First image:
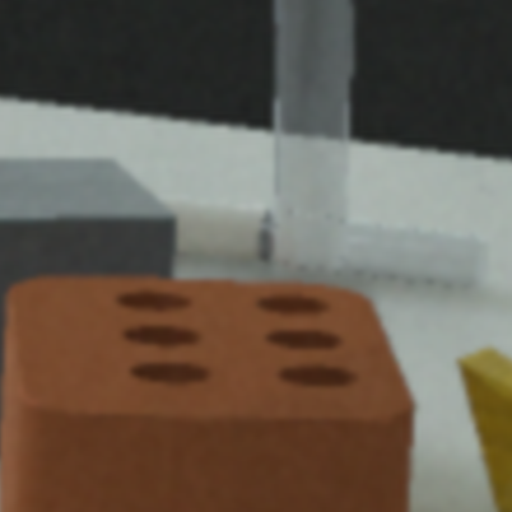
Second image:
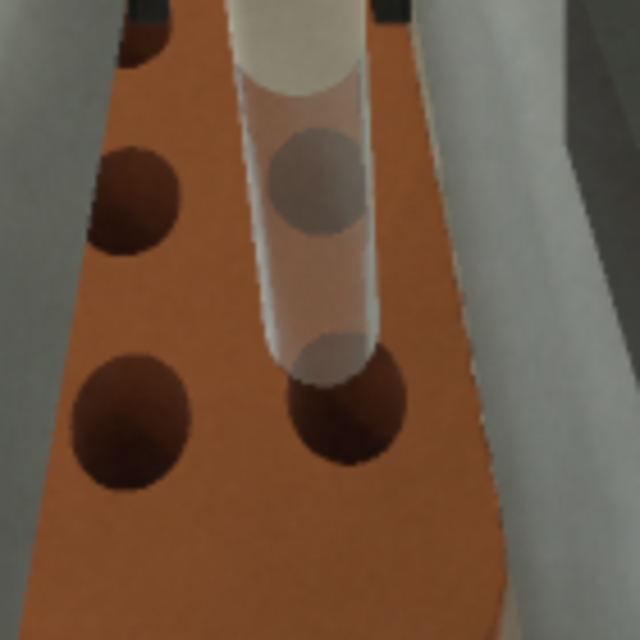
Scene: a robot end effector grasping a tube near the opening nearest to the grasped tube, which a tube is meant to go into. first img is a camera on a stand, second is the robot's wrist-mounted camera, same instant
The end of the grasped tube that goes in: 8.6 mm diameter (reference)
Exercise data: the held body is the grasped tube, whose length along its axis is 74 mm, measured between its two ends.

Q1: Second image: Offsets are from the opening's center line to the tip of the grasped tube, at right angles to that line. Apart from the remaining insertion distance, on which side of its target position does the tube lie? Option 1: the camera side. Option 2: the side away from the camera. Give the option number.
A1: 1
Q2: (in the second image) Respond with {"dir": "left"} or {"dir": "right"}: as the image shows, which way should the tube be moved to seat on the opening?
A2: {"dir": "right"}
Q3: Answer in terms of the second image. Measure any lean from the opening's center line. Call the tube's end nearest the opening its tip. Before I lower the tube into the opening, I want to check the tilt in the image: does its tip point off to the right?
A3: Yes
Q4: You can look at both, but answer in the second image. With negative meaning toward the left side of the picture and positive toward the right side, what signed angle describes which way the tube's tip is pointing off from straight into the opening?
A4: +2°
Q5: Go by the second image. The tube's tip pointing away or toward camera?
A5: away
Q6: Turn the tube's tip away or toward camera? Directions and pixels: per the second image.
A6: toward
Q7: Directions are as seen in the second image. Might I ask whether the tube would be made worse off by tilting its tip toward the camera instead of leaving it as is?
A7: No
